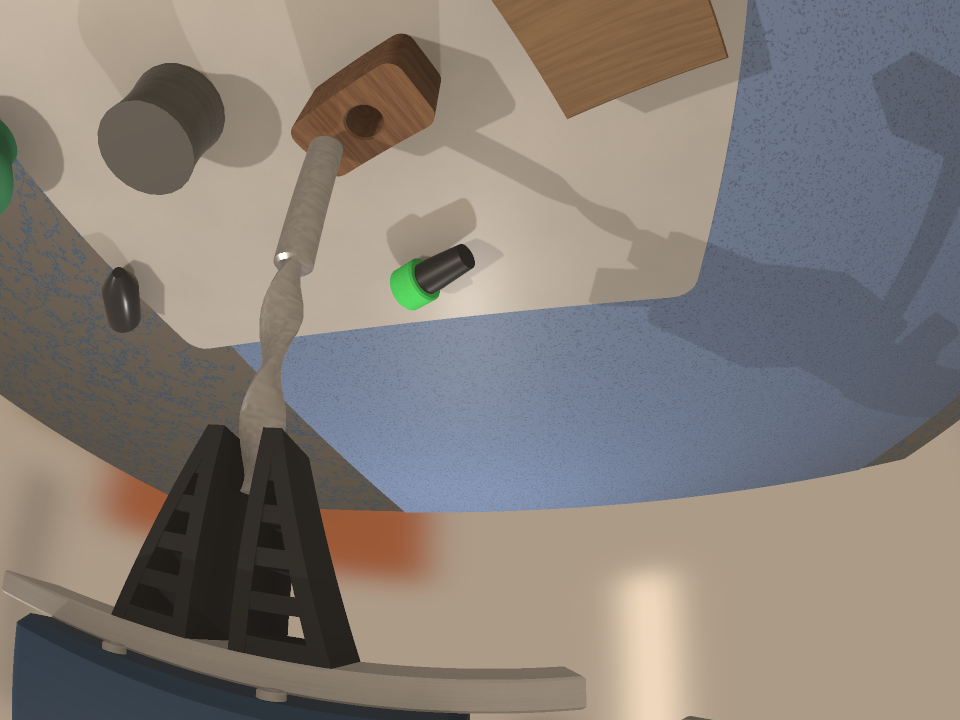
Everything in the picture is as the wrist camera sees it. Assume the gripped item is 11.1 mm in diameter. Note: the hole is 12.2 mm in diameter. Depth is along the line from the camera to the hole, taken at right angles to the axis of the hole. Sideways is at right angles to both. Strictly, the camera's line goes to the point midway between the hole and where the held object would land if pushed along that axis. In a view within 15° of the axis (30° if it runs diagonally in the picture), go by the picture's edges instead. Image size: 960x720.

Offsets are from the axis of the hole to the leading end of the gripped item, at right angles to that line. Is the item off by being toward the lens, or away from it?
Away from the lens, 10.4 mm.

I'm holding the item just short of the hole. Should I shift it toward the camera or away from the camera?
I should shift it toward the camera.

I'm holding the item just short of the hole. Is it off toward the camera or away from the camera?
It's off away from the camera.

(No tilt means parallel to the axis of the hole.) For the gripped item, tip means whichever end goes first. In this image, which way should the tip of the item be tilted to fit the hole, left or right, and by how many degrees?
Right, 4 degrees

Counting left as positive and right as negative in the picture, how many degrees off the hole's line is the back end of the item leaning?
-4°

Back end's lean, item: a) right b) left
a

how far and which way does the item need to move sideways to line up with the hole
8.1 mm right

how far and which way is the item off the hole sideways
8.1 mm left

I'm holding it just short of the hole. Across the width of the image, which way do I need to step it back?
To the right.

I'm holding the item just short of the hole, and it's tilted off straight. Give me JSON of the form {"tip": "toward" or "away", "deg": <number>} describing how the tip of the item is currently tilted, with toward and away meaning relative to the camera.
{"tip": "toward", "deg": 7}
